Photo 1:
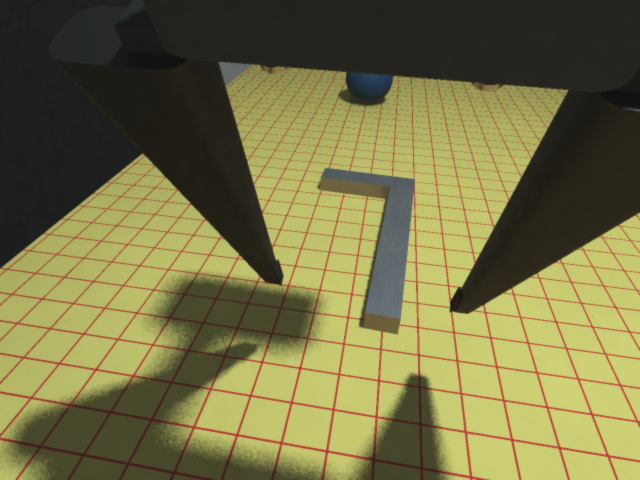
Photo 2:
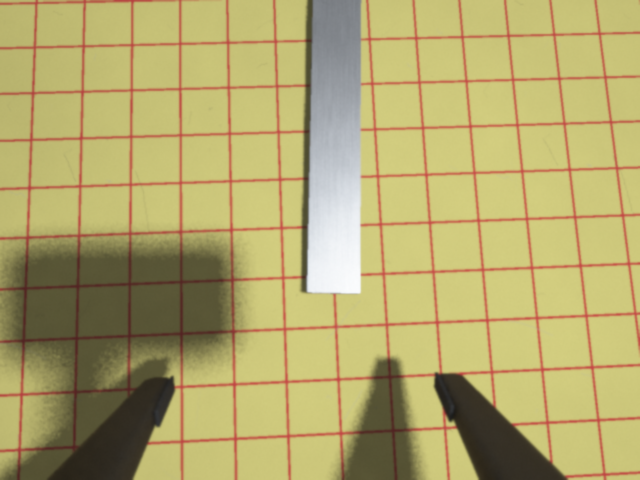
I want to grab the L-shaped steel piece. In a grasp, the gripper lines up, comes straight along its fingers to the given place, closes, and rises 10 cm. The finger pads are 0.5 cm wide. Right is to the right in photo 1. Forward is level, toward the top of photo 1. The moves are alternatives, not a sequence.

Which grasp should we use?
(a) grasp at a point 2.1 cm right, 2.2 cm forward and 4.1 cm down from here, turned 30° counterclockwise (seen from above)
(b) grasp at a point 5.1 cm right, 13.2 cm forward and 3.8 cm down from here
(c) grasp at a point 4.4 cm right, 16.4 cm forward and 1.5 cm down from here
(b)

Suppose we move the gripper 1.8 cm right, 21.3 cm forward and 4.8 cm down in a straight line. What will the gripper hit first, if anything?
The L-shaped steel piece

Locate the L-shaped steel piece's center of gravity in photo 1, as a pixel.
[382, 221]

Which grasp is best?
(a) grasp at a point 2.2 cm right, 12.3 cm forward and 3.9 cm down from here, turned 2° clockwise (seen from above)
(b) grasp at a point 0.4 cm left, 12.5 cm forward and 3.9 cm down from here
(a)

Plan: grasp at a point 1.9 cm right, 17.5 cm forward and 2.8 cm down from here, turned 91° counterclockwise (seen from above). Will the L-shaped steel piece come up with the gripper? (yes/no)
no

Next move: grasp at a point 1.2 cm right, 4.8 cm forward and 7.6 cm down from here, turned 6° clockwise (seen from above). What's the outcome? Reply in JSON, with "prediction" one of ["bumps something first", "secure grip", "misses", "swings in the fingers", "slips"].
{"prediction": "bumps something first"}
